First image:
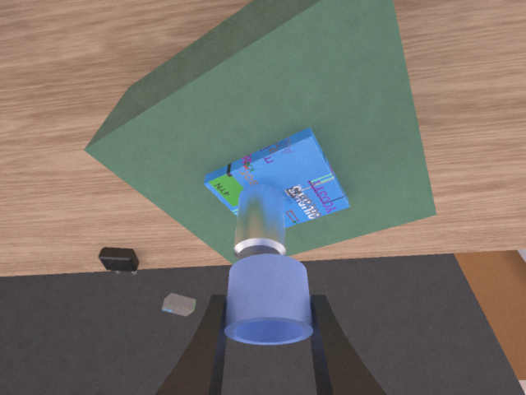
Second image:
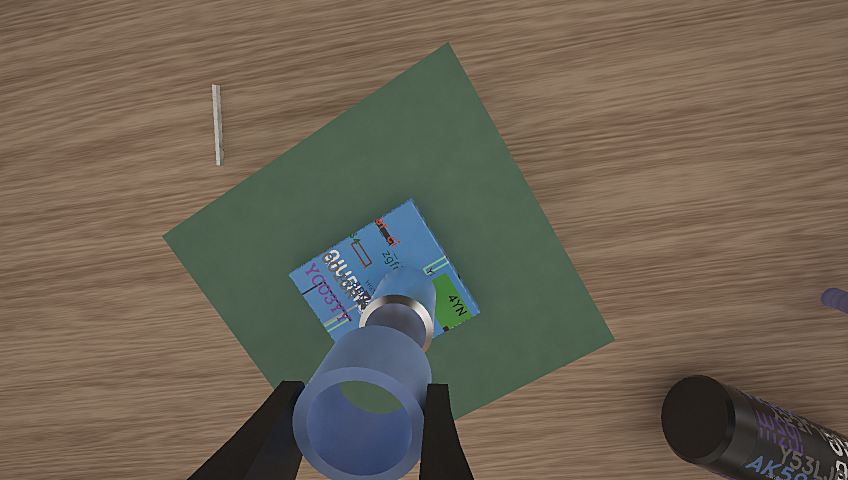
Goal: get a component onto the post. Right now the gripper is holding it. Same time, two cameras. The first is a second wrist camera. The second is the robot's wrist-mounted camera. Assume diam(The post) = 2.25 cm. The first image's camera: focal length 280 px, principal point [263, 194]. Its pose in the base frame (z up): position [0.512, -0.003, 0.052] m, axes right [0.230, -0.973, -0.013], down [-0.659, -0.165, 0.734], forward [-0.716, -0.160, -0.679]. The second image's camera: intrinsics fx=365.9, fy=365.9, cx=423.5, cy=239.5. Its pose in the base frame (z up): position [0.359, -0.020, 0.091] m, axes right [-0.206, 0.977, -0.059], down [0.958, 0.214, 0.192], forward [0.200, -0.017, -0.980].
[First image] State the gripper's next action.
Move the component 3.4 mm left and 7.1 mm farther from the camera. Then slide it straight on.
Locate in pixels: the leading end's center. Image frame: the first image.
[267, 273]
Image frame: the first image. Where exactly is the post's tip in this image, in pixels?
[259, 257]
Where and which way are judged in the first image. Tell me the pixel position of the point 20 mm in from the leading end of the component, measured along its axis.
[268, 329]
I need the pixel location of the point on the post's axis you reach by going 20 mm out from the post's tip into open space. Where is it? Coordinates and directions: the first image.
[258, 303]
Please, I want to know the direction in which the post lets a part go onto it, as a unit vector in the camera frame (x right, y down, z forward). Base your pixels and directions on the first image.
[0.01, -0.73, 0.68]
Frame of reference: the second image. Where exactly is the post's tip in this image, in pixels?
[395, 332]
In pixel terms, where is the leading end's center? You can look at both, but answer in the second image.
[377, 375]
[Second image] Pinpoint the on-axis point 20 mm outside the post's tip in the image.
[383, 369]
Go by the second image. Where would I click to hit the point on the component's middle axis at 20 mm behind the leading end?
[359, 426]
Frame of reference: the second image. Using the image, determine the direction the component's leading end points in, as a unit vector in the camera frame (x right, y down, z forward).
[0.07, -0.18, 0.98]
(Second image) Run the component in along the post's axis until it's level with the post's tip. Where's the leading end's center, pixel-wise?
[384, 354]
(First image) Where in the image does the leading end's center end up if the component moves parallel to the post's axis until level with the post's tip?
[268, 248]
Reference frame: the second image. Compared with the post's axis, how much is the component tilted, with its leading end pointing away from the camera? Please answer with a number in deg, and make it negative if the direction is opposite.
0.2
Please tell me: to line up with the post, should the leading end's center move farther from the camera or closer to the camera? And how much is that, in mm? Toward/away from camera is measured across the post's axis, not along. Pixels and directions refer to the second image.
Closer, 7.8 mm
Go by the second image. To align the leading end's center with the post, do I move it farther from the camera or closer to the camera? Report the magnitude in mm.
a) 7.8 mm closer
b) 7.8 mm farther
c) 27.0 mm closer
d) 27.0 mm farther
a
